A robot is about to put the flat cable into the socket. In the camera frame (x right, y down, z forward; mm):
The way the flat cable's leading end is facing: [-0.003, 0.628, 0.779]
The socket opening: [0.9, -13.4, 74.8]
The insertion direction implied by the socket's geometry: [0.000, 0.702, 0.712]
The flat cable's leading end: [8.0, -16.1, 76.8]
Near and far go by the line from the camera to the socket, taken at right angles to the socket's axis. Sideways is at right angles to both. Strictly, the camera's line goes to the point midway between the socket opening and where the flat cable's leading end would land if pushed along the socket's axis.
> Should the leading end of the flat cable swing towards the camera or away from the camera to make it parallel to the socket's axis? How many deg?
6° towards
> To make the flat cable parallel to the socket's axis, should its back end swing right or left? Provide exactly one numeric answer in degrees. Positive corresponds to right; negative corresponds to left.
-1
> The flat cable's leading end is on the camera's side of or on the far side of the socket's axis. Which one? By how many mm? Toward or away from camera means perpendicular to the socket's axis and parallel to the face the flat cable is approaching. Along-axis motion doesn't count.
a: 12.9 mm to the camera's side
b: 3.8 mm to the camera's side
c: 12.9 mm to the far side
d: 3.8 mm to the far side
d
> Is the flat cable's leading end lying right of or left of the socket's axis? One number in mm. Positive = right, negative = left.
6.9
